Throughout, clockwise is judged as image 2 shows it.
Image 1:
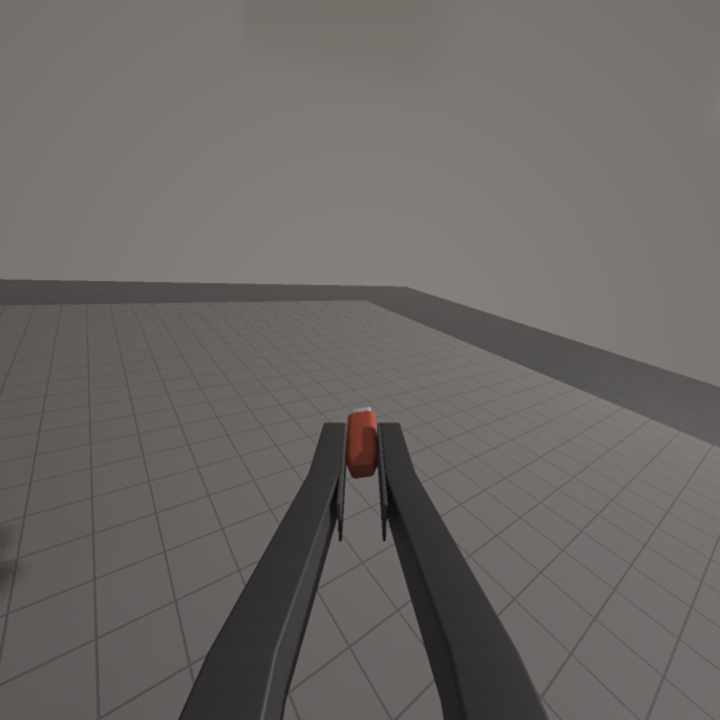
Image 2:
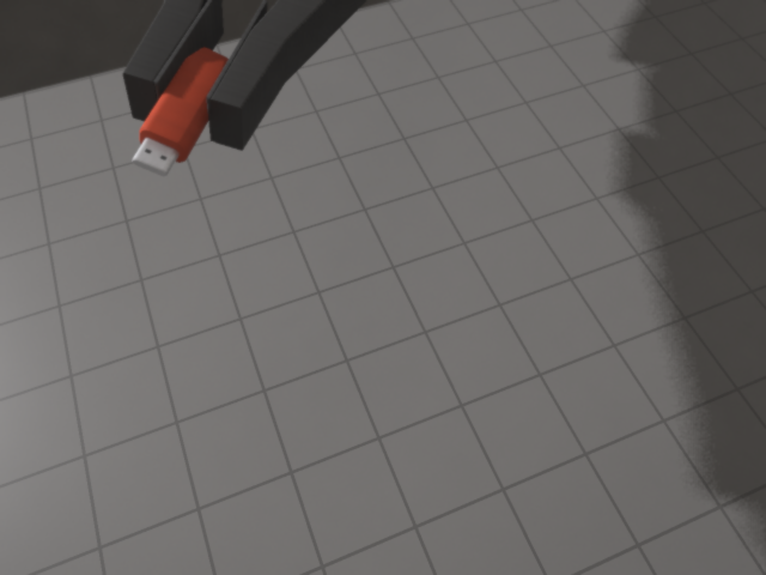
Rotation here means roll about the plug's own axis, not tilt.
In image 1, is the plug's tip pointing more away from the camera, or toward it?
Away
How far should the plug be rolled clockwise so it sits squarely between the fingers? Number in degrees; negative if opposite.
-10.8
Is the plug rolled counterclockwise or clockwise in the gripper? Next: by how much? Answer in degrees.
Clockwise, 10.8°
